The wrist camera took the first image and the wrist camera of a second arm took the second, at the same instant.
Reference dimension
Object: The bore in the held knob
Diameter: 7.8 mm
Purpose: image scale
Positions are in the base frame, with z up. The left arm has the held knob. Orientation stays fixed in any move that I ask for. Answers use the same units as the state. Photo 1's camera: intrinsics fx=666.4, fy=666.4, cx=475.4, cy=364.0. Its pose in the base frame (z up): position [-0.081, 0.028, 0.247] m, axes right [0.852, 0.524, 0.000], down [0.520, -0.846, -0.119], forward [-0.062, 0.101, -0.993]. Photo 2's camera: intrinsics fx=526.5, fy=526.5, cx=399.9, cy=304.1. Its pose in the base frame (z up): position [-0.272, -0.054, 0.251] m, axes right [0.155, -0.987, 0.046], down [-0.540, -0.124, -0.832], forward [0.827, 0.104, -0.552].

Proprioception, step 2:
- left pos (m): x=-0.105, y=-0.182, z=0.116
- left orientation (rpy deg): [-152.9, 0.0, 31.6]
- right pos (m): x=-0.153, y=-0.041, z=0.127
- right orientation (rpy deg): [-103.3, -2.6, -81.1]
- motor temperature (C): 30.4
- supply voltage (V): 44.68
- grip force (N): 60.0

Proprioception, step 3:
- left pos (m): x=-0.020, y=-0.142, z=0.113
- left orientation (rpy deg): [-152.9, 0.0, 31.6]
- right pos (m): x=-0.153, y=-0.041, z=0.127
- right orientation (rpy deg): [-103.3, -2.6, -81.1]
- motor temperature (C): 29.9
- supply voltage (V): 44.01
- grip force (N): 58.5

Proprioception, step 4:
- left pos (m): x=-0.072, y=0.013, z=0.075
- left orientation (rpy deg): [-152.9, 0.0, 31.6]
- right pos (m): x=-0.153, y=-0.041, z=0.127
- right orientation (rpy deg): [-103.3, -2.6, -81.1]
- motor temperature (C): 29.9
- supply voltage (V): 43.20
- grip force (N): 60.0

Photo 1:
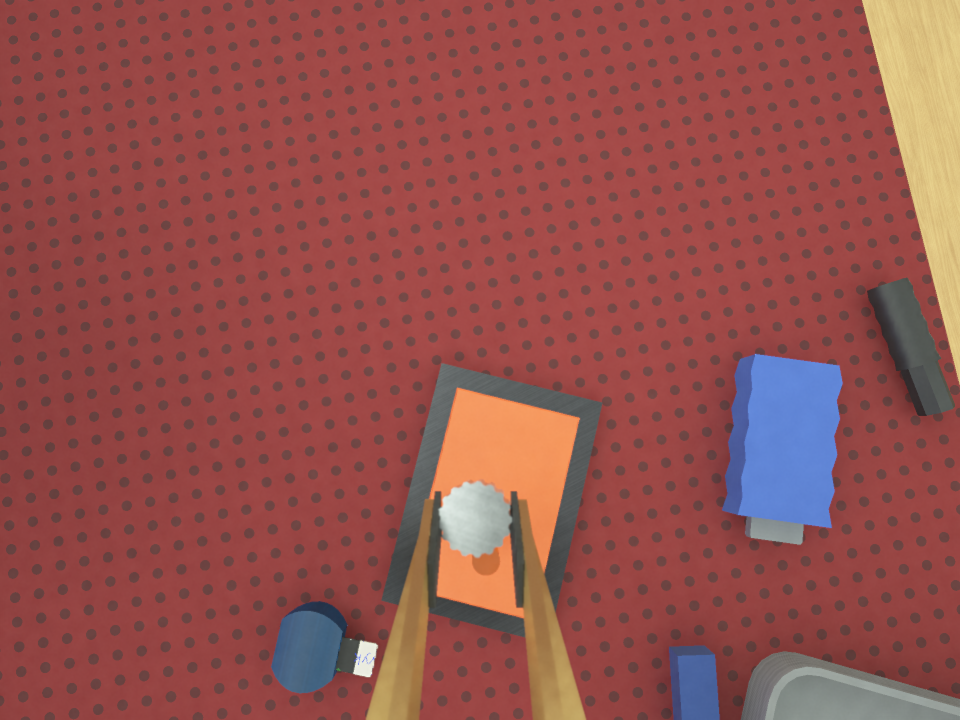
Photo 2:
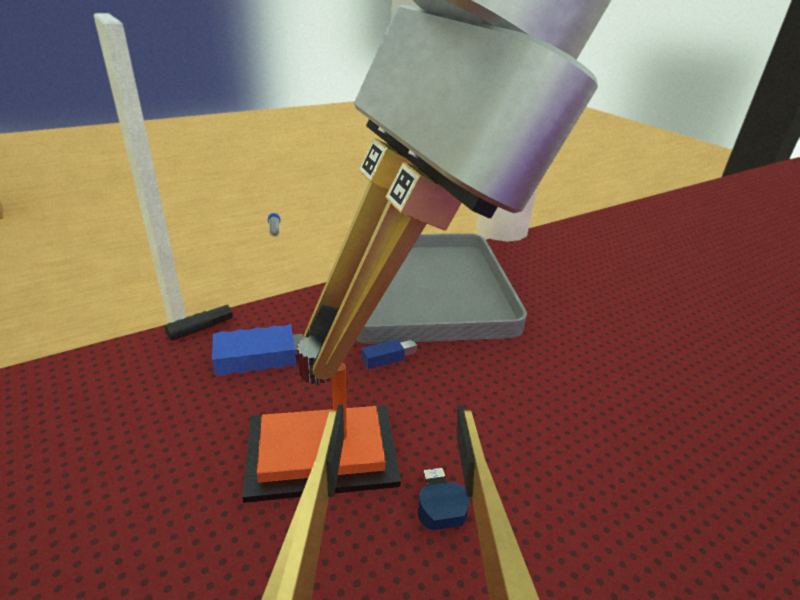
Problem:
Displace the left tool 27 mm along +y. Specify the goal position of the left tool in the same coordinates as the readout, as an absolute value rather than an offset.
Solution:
x=-0.072, y=0.040, z=0.075

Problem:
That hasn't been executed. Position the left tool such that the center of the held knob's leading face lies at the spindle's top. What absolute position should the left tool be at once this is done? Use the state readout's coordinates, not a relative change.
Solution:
x=-0.064, y=0.003, z=0.074
